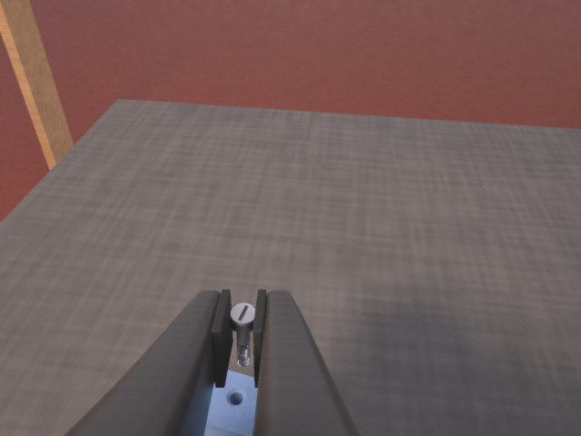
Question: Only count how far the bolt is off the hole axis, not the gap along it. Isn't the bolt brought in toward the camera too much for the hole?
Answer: Yes
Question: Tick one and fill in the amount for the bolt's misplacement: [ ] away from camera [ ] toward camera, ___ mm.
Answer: Toward camera, 2.1 mm
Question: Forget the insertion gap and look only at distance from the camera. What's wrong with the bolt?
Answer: Too close to the camera.
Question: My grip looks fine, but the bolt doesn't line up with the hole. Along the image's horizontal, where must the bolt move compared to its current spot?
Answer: To the left of it.
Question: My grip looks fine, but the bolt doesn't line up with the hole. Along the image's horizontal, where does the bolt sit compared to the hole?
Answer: To the right of it.
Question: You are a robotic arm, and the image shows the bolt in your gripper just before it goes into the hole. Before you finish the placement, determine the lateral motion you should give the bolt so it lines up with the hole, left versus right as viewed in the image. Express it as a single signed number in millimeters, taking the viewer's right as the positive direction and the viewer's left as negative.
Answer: -3.3 mm
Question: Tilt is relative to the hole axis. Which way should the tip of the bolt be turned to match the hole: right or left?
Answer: Right
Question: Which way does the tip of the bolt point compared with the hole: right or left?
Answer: Left
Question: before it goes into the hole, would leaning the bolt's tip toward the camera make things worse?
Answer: no
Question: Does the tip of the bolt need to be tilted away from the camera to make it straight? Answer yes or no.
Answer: no
